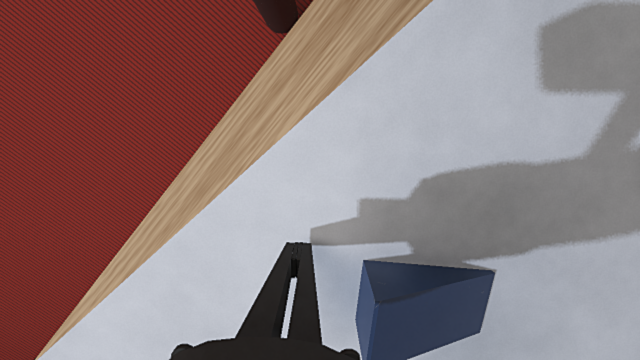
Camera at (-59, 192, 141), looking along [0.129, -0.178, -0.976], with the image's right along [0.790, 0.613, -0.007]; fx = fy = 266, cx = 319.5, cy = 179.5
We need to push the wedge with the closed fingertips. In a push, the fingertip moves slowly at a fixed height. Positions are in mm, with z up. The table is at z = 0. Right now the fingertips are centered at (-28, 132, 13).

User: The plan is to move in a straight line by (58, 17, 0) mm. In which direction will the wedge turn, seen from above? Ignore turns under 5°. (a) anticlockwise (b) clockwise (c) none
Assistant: b

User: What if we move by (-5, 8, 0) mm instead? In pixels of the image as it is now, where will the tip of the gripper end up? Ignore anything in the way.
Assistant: (300, 233)

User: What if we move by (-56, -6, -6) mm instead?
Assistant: (207, 193)
